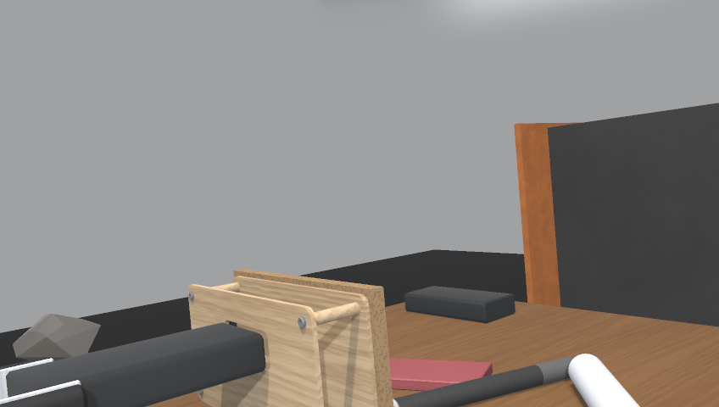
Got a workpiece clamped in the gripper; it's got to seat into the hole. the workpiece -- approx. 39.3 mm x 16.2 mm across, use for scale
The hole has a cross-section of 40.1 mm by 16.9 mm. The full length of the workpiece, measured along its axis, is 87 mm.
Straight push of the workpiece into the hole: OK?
Yes. It's lined up and straight, so guide it straight in.
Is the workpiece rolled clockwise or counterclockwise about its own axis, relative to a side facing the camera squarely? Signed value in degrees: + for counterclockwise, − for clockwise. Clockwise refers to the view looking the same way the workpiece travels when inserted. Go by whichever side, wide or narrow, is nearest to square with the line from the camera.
-15
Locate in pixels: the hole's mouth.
(246, 344)
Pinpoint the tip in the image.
(243, 345)
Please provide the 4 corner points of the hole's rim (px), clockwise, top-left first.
(223, 319), (267, 331), (270, 372), (227, 355)
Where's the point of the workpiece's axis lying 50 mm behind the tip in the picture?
(125, 376)
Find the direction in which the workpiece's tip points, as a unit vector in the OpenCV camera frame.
[0.78, -0.09, 0.62]
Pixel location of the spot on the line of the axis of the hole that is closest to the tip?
(243, 344)
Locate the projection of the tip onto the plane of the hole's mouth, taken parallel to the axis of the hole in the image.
(246, 344)
